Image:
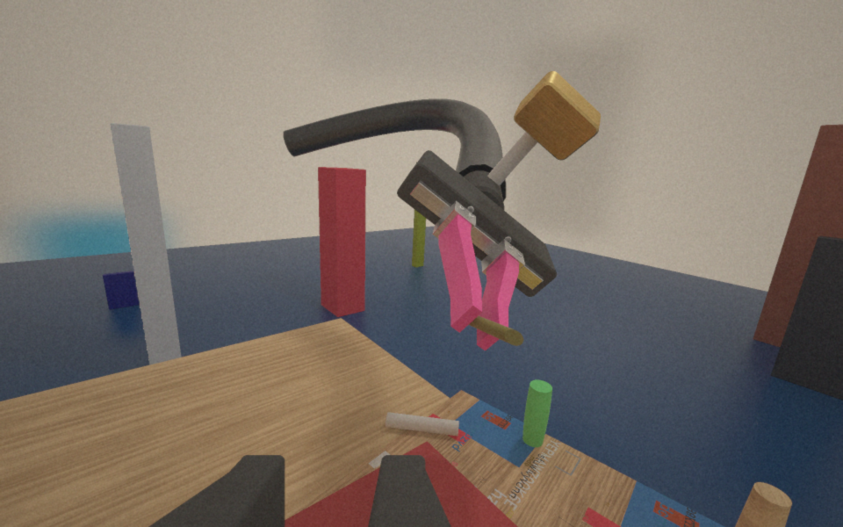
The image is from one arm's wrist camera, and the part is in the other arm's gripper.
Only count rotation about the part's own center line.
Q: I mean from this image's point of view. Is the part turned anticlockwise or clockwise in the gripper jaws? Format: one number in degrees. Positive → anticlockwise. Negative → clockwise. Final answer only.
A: 8
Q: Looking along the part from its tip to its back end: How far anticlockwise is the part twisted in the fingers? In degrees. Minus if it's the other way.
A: 8
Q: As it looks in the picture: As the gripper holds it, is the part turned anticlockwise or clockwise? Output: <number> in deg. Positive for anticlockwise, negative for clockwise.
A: 8
